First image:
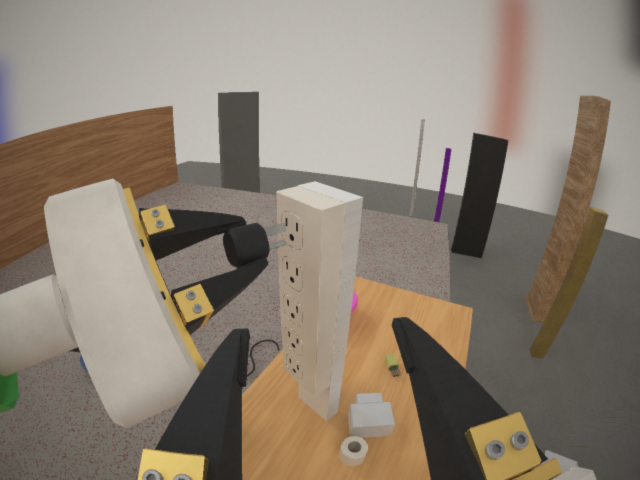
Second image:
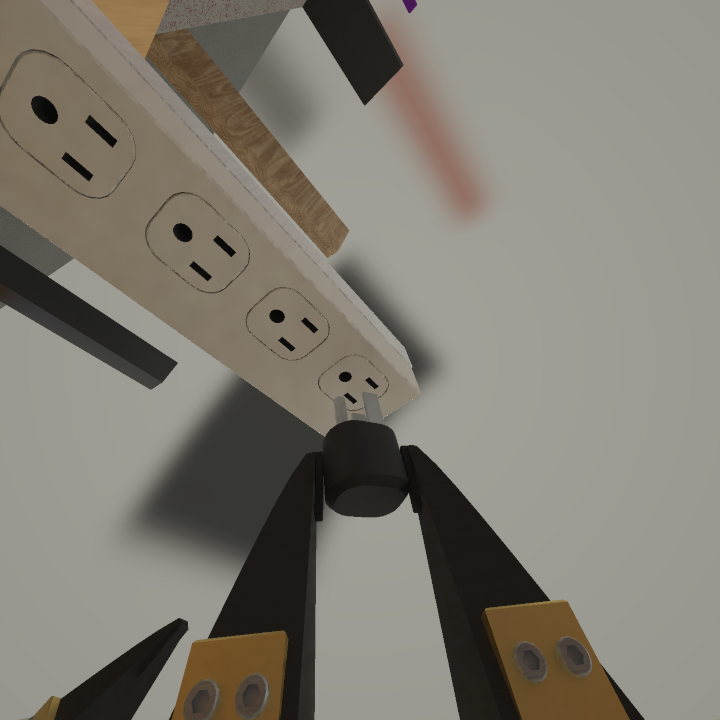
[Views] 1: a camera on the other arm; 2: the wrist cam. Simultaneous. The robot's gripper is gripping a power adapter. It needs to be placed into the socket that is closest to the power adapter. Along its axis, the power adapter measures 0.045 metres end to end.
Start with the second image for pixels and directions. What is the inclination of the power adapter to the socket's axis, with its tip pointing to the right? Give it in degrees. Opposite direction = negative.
-2
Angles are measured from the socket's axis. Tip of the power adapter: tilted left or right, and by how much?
Left by 2°
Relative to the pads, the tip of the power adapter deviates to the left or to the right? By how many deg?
Left, 3°
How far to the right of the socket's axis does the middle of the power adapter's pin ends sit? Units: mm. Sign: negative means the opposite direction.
-2
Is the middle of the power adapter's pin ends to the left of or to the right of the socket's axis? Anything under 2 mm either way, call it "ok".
ok
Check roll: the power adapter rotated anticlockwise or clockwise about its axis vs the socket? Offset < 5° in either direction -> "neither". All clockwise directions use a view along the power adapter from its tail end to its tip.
Anticlockwise
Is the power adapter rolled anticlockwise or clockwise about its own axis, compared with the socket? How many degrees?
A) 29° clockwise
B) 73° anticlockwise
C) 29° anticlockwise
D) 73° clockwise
C
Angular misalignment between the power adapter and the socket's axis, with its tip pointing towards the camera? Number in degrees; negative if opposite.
3
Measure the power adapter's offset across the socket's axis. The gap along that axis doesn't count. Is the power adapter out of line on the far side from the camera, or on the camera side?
On the far side from the camera, 1 mm.
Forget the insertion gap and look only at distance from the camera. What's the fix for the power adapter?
Move it toward the camera.
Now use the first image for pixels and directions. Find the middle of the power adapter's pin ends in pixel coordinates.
(282, 235)
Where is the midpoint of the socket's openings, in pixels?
(291, 230)
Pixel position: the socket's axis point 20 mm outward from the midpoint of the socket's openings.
(270, 237)
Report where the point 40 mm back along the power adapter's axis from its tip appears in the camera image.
(235, 247)
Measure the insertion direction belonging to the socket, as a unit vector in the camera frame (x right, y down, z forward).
[0.72, -0.29, 0.63]
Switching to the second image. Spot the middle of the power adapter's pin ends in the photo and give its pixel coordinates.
(352, 402)
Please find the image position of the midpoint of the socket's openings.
(353, 384)
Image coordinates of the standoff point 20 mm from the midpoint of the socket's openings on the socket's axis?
(357, 415)
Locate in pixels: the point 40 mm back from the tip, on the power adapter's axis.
(367, 488)
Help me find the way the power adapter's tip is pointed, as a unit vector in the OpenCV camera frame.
[-0.14, -0.60, 0.79]
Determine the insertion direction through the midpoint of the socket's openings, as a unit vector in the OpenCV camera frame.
[-0.09, -0.56, 0.82]
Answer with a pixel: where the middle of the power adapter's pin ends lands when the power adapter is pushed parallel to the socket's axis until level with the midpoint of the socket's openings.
(350, 386)
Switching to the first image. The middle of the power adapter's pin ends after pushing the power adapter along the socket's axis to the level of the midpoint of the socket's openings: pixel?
(293, 231)
